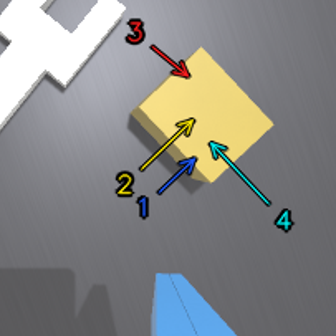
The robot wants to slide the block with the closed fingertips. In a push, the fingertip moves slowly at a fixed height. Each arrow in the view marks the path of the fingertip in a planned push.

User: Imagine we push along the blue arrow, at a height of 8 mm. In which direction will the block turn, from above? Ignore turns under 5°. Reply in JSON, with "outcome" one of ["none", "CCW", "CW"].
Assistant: {"outcome": "CCW"}
